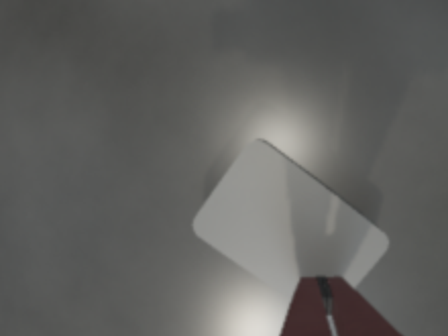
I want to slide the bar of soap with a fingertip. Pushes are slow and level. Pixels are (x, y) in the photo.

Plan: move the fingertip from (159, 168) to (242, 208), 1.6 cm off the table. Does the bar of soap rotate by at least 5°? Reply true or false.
false
